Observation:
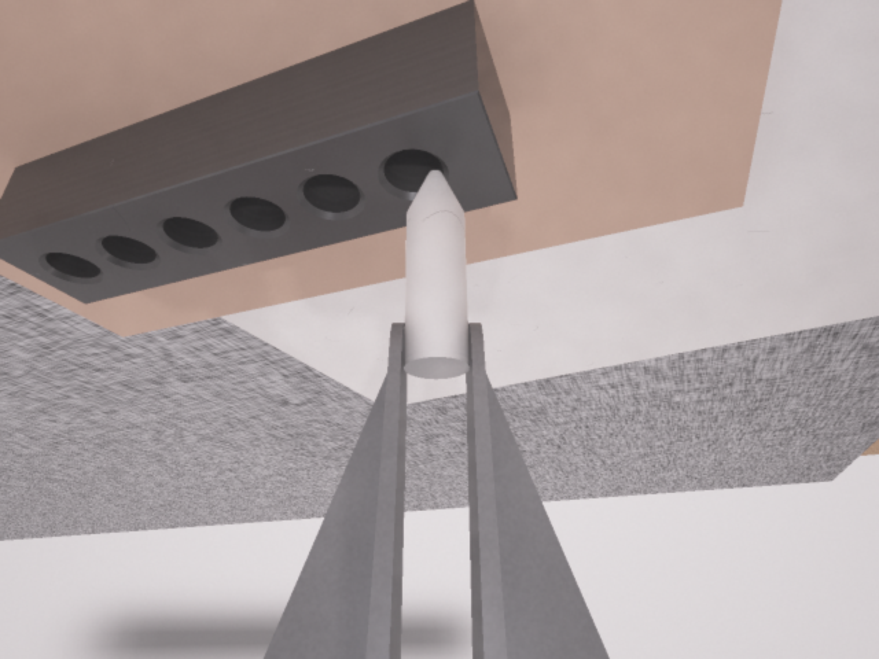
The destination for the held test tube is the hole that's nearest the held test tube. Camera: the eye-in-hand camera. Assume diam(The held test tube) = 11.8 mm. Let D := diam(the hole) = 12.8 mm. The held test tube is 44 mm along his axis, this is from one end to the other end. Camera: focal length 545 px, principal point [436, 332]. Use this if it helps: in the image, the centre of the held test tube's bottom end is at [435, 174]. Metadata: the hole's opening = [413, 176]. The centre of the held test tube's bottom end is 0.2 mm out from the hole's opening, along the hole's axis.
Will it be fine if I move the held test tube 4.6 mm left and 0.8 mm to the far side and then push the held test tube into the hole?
Not yet. Swing the held test tube's back end 4 degrees to the near side, pivoting on its leading end. Then make that move, and push it straight in.
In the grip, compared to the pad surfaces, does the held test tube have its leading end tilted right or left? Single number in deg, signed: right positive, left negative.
0
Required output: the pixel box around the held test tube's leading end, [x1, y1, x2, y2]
[428, 170, 442, 179]
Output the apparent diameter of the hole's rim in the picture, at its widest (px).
60
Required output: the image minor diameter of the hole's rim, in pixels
42
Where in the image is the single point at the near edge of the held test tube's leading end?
[435, 170]
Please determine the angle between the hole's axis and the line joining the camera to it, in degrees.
47
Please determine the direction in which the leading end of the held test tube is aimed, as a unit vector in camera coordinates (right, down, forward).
[-0.01, -0.92, 0.40]
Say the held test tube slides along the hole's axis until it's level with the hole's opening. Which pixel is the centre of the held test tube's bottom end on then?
[435, 173]
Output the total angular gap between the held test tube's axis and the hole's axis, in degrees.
4
